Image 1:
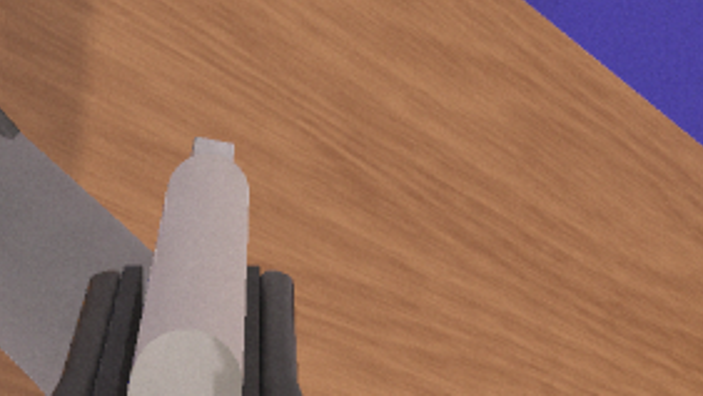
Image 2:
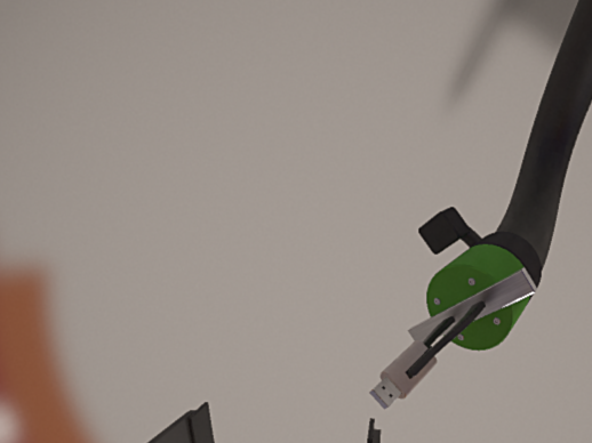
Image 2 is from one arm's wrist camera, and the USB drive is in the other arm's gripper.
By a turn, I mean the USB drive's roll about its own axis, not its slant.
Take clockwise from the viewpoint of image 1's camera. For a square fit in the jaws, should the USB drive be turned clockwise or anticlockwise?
anticlockwise
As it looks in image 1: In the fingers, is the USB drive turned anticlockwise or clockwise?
clockwise
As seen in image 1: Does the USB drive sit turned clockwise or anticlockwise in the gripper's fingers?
clockwise
